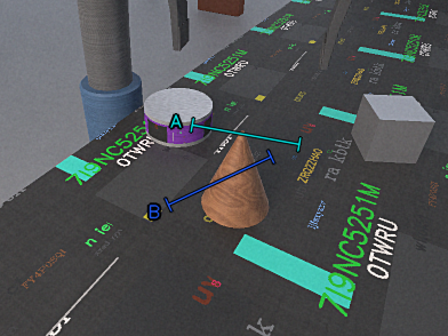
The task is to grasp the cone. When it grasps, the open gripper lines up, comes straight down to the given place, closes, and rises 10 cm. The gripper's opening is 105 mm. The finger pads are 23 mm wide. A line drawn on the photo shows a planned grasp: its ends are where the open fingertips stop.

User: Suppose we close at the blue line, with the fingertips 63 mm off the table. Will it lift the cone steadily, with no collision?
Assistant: No
